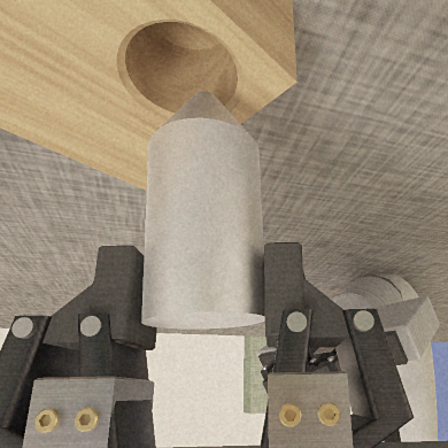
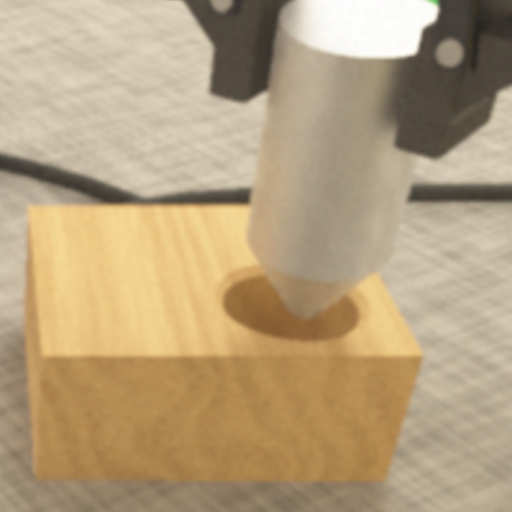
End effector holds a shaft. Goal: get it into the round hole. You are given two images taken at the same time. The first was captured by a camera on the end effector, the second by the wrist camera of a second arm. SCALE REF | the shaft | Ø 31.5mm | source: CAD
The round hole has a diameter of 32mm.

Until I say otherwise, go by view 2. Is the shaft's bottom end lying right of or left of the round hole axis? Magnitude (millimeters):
right, 3.1 mm

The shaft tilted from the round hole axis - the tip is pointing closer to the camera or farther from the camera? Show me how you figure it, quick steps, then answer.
If it were straight, the shaft would be seen about 60° from end-on
It's seen about 55° from end-on
Its rear end leans 60 - 55 = 5° closer to the camera, so its tip points farther from the camera
So: farther

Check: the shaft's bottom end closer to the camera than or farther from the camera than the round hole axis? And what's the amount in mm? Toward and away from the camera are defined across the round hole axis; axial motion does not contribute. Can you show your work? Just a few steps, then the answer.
View 2: tip at (303, 309), round hole at (291, 300)
View 1: tip at (205, 99), round hole at (182, 80)
Let g be the gap along the axis, d the offset away from view 2's camera, and s the offset to the right in view 2
s ≈ 3.1 mm
In view 2 it looks -1.7 mm out along the axis: 0.87 g + 0.5 d = -1.7
In view 1 it looks 3.8 mm out along the axis: 0.69 g - 0.55 d - 0.47 s = 3.8
Solving: g = 2.1 mm, d = -7.0 mm
So: closer, 7.0 mm
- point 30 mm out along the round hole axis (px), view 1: (176, 166)
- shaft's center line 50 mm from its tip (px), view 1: (205, 255)
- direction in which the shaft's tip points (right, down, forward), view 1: [-0.05, -0.97, 0.25]
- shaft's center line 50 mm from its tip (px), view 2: (345, 108)
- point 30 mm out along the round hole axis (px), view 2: (316, 183)
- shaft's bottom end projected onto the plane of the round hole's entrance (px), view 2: (302, 317)
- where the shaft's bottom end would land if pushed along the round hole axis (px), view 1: (205, 93)

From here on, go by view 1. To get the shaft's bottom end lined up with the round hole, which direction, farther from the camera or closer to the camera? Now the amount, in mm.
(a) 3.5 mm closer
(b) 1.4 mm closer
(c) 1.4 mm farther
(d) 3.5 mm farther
a
